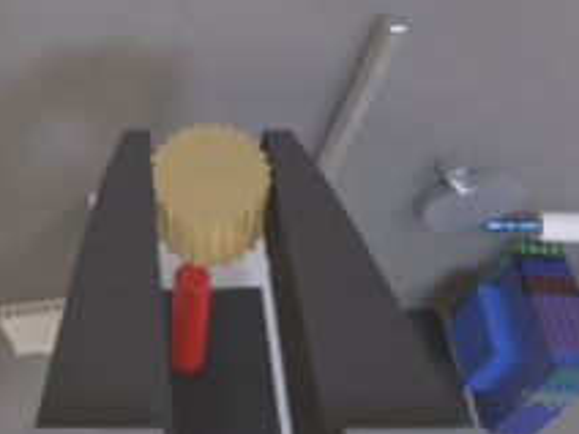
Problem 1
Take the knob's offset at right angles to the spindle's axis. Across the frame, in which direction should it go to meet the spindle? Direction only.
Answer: left
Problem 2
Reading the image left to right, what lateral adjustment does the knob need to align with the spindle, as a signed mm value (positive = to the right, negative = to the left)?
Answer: -2.2 mm
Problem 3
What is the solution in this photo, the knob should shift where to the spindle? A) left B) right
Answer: A
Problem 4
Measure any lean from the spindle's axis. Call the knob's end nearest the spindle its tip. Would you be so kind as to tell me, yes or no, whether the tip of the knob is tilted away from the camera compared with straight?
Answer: Yes
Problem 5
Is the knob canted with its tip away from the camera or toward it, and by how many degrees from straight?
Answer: Tip away from the camera, 5.7°
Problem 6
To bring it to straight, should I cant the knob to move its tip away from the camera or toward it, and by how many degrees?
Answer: Tip toward the camera, 5.7°
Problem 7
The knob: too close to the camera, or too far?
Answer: Too close
